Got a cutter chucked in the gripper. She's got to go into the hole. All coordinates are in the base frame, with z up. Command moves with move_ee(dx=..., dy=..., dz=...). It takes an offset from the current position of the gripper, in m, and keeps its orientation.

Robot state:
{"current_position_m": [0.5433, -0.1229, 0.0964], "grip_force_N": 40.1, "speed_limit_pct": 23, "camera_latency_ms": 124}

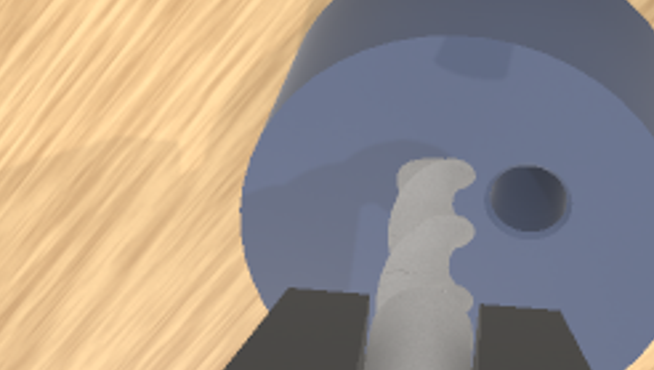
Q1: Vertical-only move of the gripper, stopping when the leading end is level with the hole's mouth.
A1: move_ee(dx=0.0000, dy=0.0000, dz=-0.0082)
